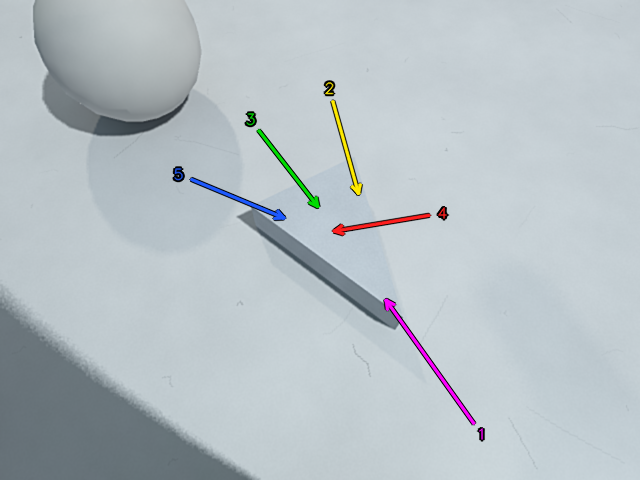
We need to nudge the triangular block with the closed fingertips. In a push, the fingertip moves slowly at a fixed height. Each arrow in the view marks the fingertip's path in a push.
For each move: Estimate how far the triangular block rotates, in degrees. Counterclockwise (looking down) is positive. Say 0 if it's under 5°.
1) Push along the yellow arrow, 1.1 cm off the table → -34
